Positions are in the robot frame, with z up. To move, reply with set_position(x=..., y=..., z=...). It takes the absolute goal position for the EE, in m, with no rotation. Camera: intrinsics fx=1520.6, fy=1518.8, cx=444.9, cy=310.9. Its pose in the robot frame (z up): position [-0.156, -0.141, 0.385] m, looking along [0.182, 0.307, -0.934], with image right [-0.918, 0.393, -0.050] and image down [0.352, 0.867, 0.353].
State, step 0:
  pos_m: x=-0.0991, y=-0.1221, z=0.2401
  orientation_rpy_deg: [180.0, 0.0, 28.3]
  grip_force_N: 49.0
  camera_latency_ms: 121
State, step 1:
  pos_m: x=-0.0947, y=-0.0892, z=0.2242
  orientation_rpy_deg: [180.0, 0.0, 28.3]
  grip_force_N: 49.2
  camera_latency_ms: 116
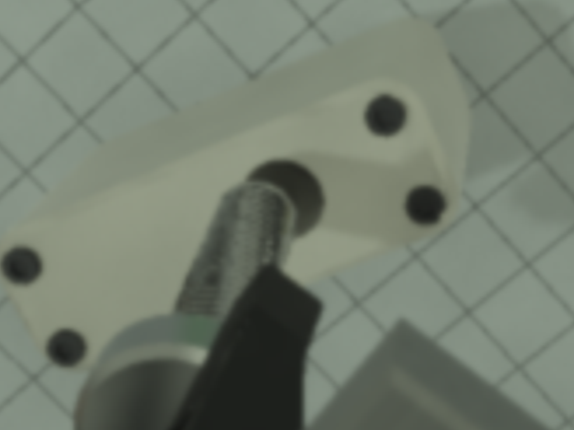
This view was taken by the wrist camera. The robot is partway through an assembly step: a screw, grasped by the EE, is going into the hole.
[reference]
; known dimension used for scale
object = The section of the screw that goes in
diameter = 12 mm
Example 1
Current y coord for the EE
-0.0892 m
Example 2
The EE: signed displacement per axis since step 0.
x=0.0044, y=0.0329, z=-0.0159
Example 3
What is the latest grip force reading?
49.2 N
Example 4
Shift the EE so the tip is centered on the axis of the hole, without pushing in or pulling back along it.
set_position(x=-0.0956, y=-0.0873, z=0.2242)
